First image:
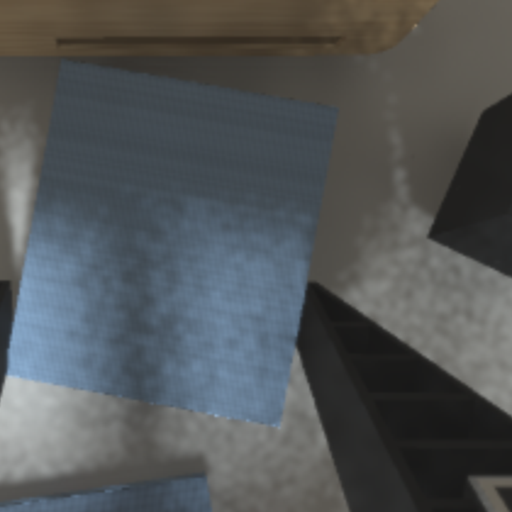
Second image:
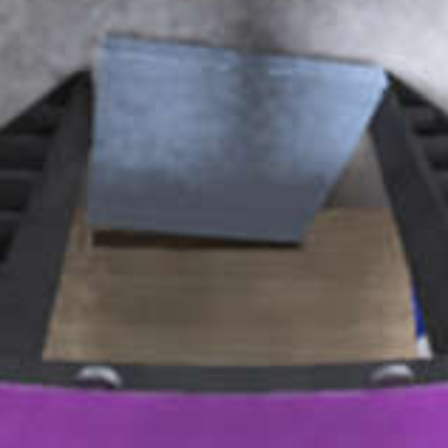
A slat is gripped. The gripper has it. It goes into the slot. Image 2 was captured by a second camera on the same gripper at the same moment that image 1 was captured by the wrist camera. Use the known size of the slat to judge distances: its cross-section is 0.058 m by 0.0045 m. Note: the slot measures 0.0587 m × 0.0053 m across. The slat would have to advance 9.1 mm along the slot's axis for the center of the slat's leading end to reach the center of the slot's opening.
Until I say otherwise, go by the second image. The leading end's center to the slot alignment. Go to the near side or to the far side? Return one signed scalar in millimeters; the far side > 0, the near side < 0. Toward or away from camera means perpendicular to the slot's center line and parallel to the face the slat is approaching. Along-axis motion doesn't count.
0.0

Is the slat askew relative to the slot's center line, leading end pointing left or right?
Left

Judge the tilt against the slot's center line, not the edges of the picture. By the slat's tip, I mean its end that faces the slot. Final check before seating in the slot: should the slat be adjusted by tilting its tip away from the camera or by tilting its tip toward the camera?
It should be adjusted by tilting its tip 7° away from the camera.

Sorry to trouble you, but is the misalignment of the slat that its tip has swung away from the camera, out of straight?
No

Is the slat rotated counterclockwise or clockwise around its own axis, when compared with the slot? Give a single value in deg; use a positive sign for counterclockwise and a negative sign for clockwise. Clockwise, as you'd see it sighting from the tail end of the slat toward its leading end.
0
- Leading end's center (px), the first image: (198, 84)
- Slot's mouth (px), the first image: (198, 42)
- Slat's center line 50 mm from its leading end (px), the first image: (155, 319)
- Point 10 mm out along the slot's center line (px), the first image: (199, 88)
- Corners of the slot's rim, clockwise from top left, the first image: (58, 38), (342, 37), (335, 46), (60, 47)
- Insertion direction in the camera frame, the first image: [0.00, -0.99, 0.14]
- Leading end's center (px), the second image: (195, 227)
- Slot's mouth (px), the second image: (196, 239)
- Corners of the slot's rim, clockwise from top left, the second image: (91, 228), (301, 230), (302, 247), (90, 245)
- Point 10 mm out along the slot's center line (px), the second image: (195, 226)
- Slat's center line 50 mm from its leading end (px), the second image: (232, 112)
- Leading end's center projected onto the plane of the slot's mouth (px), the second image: (196, 239)
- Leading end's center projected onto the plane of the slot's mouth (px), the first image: (198, 42)
